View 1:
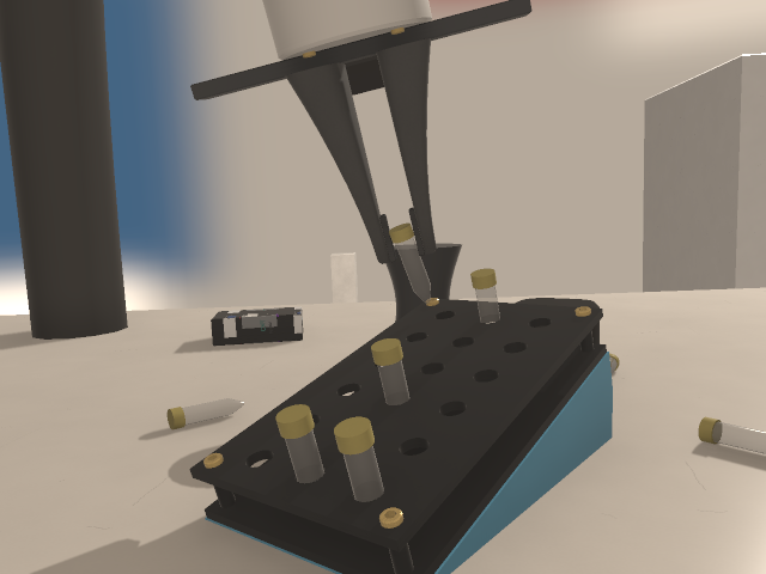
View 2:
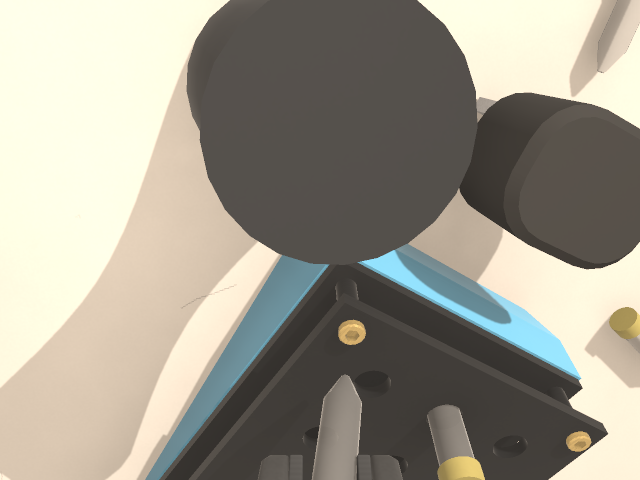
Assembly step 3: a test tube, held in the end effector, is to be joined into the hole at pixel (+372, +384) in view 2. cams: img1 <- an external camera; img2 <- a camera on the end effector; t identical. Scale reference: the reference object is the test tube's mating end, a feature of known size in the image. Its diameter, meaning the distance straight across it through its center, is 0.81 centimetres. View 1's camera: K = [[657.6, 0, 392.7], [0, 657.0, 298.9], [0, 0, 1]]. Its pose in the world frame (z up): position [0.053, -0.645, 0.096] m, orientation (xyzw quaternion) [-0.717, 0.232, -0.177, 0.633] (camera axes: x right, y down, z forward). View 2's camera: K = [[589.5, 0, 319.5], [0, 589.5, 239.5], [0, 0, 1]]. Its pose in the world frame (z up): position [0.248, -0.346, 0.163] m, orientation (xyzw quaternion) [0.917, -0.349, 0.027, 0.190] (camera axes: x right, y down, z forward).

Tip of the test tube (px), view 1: (427, 302)
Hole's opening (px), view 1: (445, 315)
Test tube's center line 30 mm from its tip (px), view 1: (403, 239)
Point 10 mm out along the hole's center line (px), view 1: (441, 293)
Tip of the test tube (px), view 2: (345, 378)
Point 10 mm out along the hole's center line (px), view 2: (377, 418)
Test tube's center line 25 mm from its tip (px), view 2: (334, 477)
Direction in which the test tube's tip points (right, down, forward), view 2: [0.12, -0.53, 0.84]
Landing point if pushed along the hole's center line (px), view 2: (343, 363)
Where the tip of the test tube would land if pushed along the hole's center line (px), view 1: (429, 311)

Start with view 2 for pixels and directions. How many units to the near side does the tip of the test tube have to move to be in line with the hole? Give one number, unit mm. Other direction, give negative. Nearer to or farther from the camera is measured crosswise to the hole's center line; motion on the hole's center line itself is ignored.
-8

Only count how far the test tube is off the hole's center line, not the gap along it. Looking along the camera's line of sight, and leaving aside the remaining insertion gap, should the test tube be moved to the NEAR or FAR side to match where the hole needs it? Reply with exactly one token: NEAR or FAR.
FAR

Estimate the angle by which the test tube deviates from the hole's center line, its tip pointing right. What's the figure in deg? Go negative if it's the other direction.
+9

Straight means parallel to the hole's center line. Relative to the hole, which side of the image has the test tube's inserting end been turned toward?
Right

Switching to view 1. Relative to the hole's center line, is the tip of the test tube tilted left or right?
Right
